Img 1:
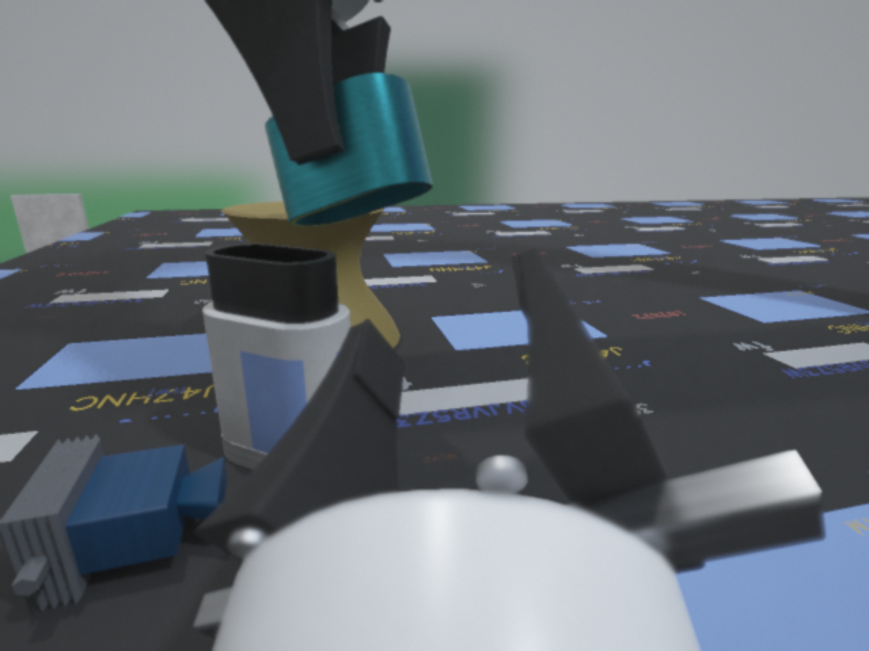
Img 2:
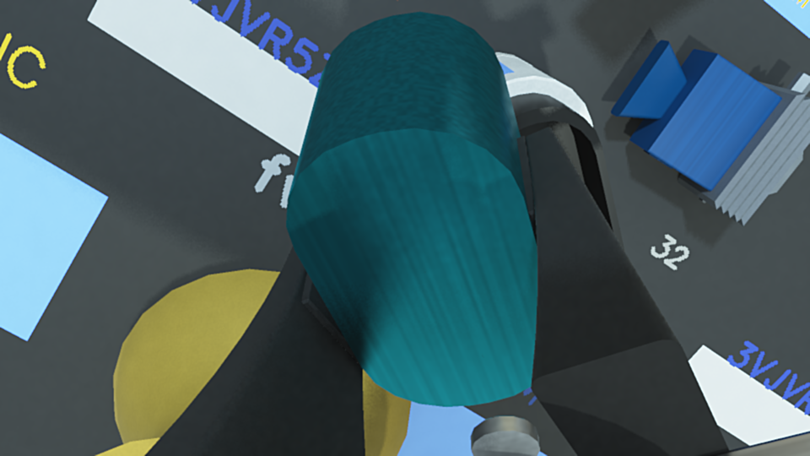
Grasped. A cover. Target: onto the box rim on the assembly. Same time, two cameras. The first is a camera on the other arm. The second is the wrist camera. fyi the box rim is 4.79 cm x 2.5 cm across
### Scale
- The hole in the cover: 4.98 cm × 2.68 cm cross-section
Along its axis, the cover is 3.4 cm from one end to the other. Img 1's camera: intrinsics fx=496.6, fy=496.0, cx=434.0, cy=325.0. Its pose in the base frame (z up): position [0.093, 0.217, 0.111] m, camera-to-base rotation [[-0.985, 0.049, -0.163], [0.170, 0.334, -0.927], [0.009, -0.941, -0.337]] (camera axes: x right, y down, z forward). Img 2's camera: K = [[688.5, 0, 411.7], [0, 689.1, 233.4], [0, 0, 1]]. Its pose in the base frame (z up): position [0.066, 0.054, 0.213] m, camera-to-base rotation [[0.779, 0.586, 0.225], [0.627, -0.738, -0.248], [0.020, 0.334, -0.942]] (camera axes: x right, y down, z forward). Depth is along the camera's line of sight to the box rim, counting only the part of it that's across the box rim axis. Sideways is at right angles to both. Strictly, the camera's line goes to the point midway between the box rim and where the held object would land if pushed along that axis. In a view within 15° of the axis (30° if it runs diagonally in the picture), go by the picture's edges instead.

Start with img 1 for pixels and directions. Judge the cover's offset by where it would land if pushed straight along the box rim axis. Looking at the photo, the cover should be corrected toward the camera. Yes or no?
Yes
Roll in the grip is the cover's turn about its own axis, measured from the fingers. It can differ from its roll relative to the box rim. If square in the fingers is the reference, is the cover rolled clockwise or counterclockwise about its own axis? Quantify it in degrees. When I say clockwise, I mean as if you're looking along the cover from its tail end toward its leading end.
11° clockwise
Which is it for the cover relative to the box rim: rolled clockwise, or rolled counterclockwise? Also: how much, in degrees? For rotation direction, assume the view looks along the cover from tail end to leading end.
1° counterclockwise
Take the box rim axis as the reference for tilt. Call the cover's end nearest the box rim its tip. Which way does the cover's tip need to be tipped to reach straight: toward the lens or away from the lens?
Away from the lens, by 19°.
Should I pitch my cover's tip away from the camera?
Yes.
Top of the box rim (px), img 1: (270, 252)
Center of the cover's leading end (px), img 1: (359, 206)
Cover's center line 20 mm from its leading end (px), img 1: (346, 150)
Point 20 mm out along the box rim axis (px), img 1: (263, 193)
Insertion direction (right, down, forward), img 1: [-0.01, 0.94, 0.34]
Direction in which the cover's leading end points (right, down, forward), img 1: [0.23, 0.97, 0.06]
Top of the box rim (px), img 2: (556, 220)
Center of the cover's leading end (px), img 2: (434, 156)
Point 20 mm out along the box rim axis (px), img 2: (580, 255)
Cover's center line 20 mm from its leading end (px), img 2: (433, 228)
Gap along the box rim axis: 15.0 mm
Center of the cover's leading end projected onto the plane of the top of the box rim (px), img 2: (430, 139)
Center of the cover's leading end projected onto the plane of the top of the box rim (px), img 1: (361, 248)
